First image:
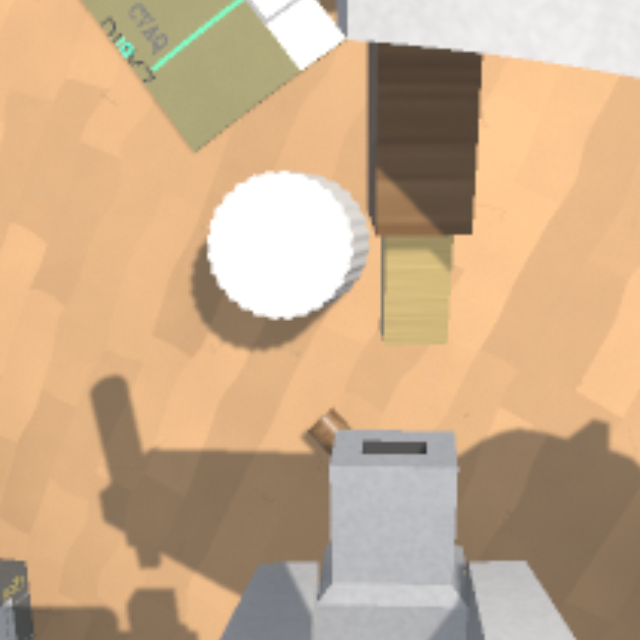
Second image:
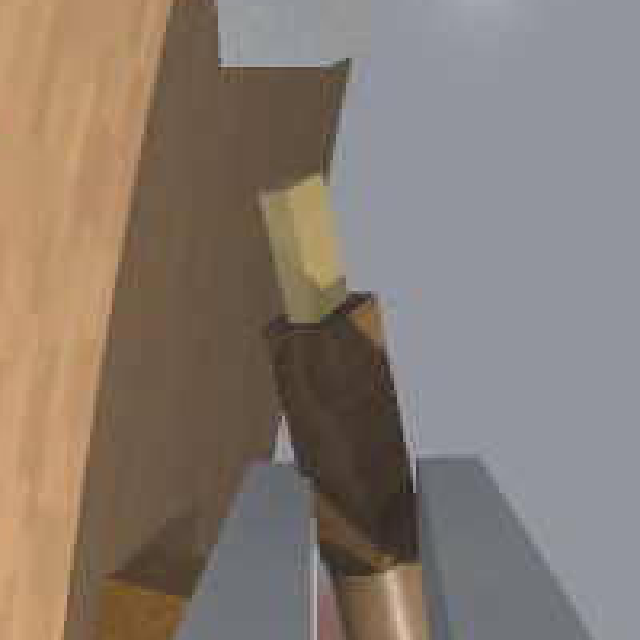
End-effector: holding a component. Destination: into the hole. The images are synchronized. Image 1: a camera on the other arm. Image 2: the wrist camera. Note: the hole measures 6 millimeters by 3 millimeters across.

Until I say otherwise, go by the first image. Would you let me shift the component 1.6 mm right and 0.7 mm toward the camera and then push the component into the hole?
Not yet. That move goes the wrong way. Tilt the component's back end 11 degrees away from the camera, pivoting on its tip. Roll it 9 degrees clockwise, as seen from its back end. Move the component 1.6 mm left and 0.7 mm toward the camera. Then slide it straight in.
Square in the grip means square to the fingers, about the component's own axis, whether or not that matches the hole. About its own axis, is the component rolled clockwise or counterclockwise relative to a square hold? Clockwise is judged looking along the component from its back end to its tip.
counterclockwise
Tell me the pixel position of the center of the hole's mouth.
(394, 447)
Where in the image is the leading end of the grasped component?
(413, 337)
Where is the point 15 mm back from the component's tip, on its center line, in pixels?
(419, 180)
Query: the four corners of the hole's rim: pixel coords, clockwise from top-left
(363, 440), (426, 441), (427, 454), (361, 453)
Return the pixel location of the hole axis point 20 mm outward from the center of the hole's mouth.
(395, 236)
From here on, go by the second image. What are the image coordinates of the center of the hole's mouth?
(300, 54)
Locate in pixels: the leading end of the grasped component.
(290, 182)
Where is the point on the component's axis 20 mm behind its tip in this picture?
(340, 400)
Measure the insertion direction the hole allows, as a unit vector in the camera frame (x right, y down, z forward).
[-0.04, -0.83, -0.55]
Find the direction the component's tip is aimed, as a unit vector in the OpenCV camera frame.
[-0.21, -0.86, -0.46]
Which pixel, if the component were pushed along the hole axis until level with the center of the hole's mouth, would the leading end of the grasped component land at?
(284, 57)
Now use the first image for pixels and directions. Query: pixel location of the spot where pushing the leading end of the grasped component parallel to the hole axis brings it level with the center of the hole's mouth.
(411, 444)
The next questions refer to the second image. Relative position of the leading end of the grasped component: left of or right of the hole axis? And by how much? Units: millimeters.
1.3 mm left
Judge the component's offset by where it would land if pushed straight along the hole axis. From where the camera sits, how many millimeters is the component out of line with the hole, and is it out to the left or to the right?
1.3 mm, to the left
